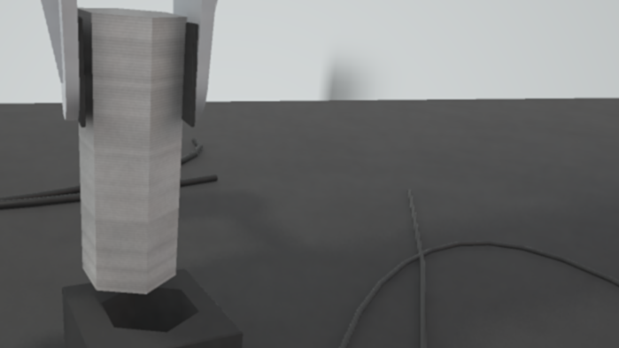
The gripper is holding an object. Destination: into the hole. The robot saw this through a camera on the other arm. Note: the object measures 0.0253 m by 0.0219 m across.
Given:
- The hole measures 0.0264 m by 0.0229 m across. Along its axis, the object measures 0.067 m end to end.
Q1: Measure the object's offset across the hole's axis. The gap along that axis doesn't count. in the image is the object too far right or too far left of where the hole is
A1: too far left

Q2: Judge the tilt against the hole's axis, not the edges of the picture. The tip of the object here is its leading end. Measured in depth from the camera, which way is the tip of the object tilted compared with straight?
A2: Away from the camera

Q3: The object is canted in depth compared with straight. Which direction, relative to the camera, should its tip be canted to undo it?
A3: Toward the camera

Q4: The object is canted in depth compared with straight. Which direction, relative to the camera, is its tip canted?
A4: Away from the camera

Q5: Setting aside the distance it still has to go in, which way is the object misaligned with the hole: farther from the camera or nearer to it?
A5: Farther

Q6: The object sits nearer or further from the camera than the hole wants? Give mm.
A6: Further, 7.3 mm.

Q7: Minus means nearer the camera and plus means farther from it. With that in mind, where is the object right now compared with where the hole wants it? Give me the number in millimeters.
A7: +7.3 mm

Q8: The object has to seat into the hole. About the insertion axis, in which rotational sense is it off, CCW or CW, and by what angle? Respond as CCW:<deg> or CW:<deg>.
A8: CCW:3
